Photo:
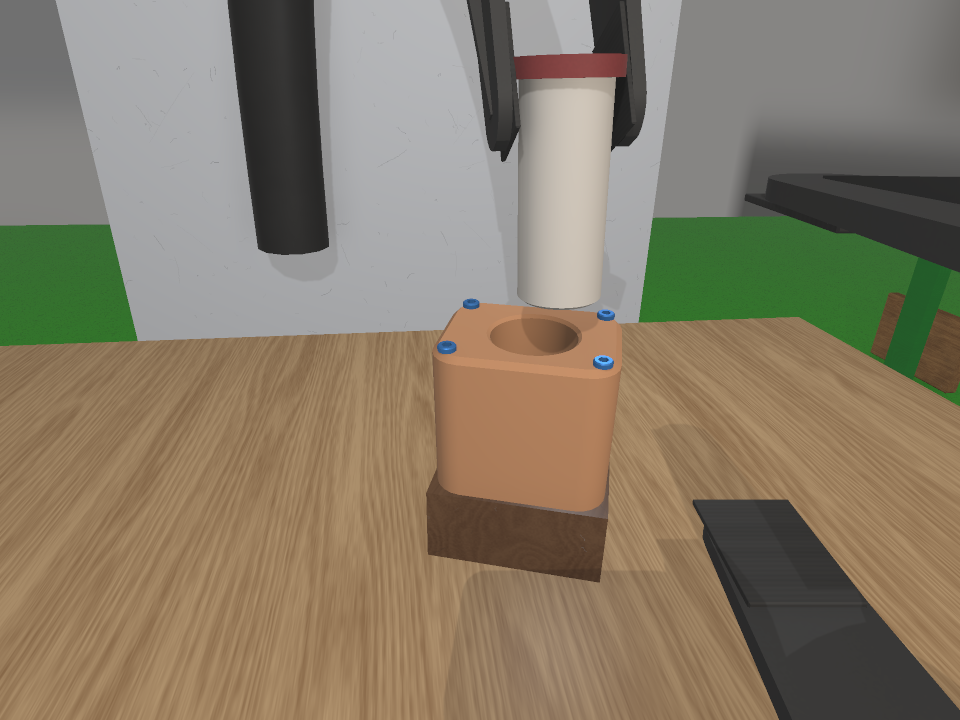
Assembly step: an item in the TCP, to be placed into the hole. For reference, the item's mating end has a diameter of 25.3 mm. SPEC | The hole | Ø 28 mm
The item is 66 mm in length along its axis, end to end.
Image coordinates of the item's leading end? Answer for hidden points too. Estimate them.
(558, 297)

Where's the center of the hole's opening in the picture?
(534, 333)

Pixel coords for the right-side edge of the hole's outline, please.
(578, 335)

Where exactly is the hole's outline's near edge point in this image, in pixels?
(532, 354)

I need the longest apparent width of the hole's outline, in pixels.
89 px

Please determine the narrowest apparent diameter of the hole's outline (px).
39 px

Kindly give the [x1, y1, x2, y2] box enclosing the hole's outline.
[490, 315, 578, 354]

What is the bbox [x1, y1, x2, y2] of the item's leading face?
[521, 285, 596, 310]

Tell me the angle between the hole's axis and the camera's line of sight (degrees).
64°

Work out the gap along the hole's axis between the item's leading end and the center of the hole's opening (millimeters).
13 mm

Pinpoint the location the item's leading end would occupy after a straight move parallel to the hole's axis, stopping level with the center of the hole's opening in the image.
(555, 333)

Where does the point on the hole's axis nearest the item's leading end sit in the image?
(535, 296)

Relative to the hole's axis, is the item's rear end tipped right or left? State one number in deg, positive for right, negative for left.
-2

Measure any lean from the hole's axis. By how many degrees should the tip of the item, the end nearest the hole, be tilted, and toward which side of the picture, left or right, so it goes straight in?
2° to the left

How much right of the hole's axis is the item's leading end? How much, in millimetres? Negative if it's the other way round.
7

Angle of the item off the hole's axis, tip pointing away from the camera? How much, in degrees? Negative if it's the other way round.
-3

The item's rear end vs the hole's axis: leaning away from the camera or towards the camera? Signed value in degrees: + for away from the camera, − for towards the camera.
3

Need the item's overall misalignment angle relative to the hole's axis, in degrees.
4°
